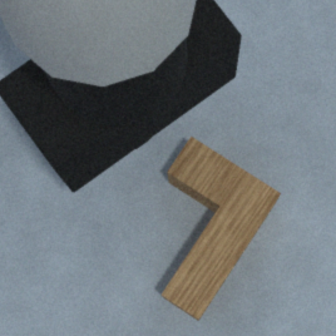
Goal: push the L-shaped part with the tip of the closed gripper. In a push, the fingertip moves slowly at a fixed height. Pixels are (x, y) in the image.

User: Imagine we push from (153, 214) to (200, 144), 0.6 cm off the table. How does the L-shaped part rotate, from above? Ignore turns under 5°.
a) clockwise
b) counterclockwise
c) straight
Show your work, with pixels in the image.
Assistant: In the image, it goes mostly up.
The center of mass is at (216, 226).
The push's line passes left of the center of mass.
Pushing up, left of the center of mass, turns it clockwise.
Answer: a
